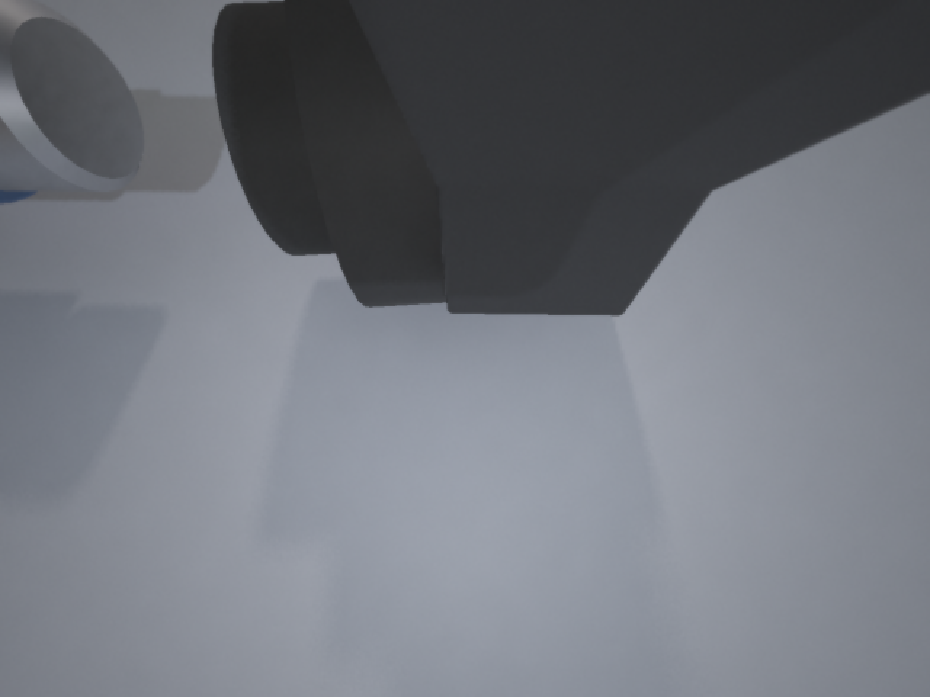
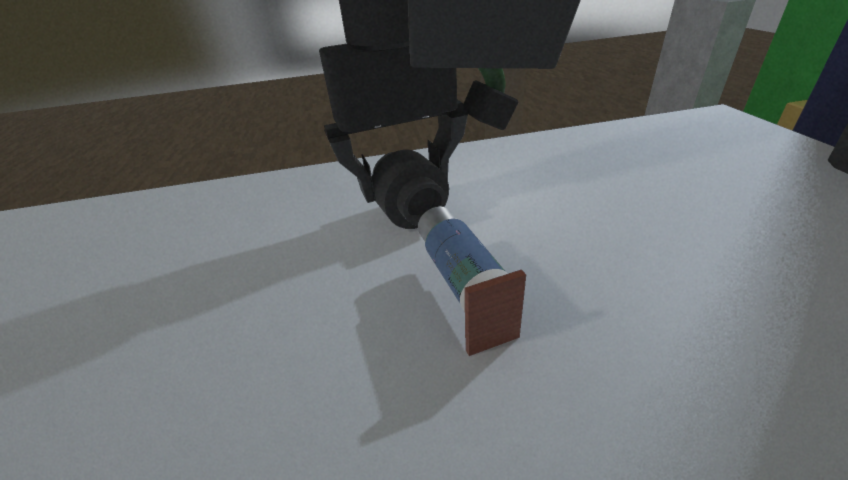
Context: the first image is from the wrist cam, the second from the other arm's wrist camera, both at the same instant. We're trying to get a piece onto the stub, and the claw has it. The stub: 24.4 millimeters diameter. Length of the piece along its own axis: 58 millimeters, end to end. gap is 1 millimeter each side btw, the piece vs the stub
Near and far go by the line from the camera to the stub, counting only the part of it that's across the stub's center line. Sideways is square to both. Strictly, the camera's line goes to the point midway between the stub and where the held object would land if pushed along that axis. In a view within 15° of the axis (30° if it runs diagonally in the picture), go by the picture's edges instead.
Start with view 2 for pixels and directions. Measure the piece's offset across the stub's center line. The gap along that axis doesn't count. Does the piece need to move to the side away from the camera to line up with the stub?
No
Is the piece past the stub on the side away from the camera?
Yes
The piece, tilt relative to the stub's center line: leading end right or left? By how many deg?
5 deg right
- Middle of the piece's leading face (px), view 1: (276, 146)
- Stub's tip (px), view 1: (88, 105)
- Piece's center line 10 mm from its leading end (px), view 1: (340, 143)
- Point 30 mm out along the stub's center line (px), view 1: (284, 106)
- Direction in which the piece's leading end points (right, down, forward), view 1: [-1.00, 0.07, -0.04]
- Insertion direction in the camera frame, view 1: [-1.00, -0.01, 0.01]
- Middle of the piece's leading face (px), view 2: (425, 205)
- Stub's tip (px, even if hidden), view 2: (434, 222)
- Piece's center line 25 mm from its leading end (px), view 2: (410, 190)
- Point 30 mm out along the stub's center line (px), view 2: (418, 200)
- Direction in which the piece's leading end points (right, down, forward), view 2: [0.44, 0.51, -0.74]
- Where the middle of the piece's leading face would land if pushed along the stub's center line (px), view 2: (440, 225)
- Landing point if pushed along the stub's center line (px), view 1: (98, 145)
